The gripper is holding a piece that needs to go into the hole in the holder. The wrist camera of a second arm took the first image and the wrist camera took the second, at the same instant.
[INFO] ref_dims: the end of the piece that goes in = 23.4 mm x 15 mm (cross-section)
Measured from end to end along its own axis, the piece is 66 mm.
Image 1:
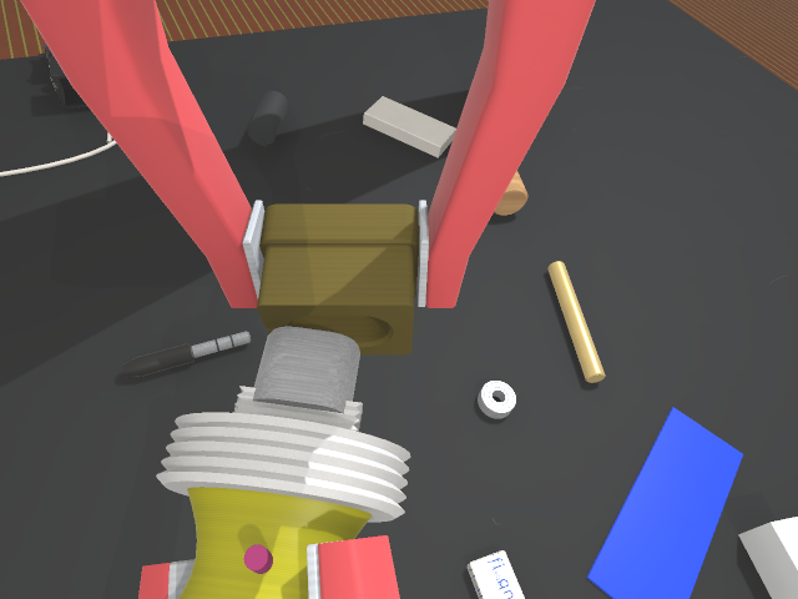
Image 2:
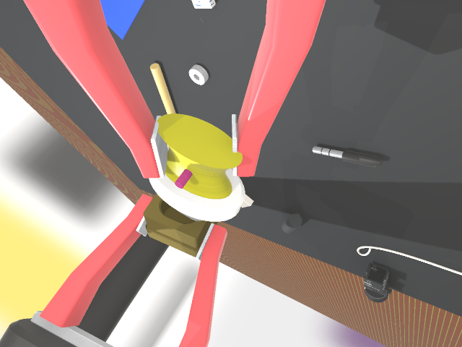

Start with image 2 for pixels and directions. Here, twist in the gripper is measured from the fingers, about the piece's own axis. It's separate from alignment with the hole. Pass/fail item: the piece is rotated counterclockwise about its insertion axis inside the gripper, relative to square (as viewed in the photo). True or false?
False
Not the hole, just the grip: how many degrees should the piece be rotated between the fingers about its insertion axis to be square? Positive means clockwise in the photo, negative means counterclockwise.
-29°
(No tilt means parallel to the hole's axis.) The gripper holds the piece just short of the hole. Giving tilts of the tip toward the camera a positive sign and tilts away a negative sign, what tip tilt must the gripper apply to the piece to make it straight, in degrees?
+5°
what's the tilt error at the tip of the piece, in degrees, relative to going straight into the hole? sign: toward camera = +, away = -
-5°
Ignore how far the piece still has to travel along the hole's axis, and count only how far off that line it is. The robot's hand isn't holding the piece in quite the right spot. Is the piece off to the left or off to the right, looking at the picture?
It's off to the right.
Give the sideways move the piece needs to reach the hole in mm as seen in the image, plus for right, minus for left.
-7.0 mm
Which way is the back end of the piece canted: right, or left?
It's canted right.
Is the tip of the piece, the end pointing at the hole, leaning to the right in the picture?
No
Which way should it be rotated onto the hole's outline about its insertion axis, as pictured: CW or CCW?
CCW
